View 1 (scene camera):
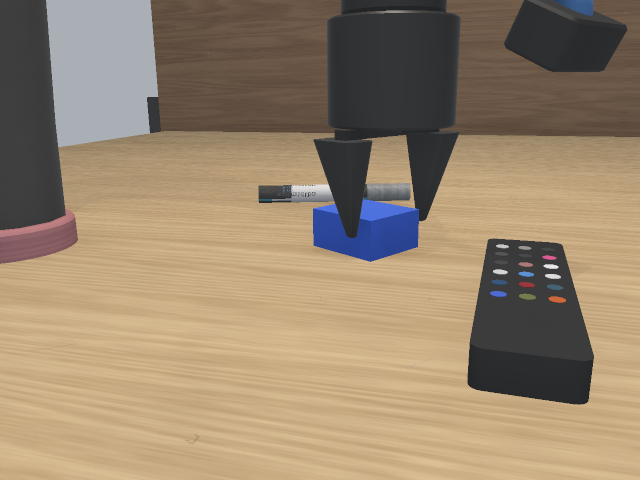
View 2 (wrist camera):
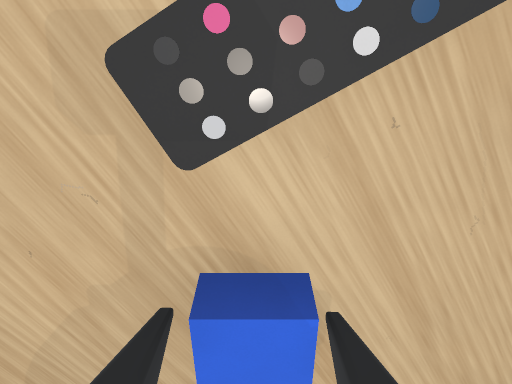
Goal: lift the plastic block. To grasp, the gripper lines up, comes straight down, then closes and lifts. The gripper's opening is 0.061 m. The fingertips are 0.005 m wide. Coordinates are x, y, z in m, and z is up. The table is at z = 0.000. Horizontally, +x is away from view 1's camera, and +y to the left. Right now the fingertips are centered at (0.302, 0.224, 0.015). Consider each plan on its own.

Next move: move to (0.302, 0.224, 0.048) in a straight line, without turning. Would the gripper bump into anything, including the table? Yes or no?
No

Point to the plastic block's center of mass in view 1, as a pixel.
(365, 227)

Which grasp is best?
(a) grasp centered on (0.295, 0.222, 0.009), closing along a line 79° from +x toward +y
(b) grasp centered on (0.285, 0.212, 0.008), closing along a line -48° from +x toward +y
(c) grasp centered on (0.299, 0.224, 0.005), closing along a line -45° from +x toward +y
(c)

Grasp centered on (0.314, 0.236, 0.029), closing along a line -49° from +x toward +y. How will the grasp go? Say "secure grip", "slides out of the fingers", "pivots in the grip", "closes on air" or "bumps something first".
closes on air

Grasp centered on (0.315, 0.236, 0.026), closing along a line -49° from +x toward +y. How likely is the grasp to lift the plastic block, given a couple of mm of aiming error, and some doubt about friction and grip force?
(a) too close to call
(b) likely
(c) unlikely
a

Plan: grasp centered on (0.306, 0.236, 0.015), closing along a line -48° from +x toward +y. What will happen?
It's held firmly, and lifts cleanly.

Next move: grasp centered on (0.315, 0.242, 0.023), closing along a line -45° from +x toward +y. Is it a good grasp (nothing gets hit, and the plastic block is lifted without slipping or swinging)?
Yes.

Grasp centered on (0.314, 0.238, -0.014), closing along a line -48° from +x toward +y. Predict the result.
A finger hits the table on the way in.
